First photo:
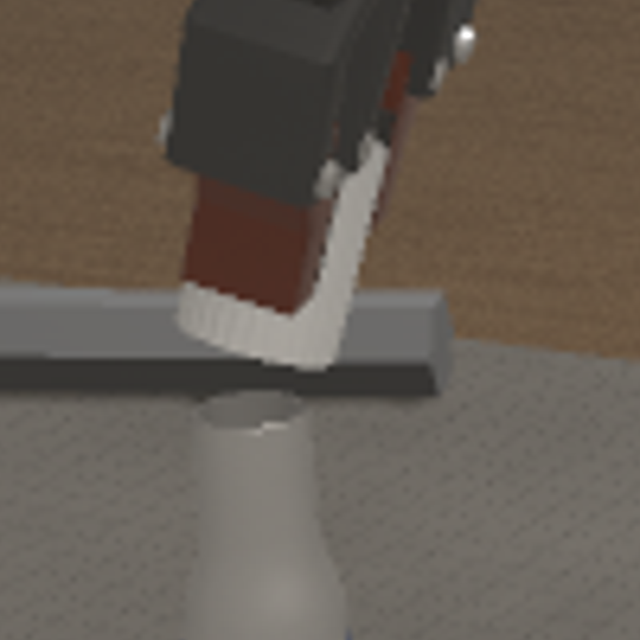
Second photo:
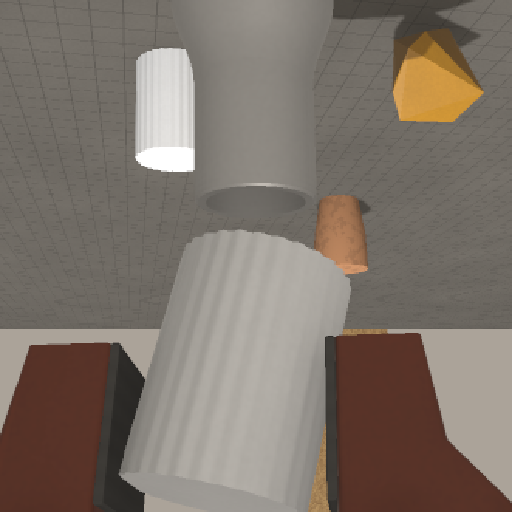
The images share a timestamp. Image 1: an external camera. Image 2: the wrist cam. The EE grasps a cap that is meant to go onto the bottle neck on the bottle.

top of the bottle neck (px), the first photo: (248, 409)
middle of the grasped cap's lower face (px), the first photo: (254, 341)
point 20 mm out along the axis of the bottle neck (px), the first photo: (236, 261)
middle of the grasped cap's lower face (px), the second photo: (267, 274)
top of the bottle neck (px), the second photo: (255, 203)
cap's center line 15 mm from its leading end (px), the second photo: (239, 386)
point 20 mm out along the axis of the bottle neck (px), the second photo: (258, 356)
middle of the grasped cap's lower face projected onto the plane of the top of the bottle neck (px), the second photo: (265, 198)
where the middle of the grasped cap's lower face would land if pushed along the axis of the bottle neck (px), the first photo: (260, 414)

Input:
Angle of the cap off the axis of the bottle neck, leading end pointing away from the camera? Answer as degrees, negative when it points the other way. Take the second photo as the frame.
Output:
15

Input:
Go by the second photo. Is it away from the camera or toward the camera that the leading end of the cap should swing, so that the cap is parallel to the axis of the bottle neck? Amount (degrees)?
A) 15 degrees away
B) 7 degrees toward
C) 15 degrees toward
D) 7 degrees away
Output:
C

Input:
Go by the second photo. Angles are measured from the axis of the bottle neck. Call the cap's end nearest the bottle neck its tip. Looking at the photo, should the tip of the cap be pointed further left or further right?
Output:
It should be pointed further left.

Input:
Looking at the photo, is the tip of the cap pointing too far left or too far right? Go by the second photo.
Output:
It's pointing too far right.

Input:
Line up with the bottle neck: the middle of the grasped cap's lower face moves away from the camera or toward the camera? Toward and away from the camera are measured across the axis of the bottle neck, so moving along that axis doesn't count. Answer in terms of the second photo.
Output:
away

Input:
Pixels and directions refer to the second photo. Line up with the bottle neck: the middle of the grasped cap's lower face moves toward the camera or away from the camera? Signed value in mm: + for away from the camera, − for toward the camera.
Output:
2.2

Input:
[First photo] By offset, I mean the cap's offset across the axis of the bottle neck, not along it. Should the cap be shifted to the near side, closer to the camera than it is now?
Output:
No

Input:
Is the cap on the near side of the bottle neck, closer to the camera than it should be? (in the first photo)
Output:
Yes
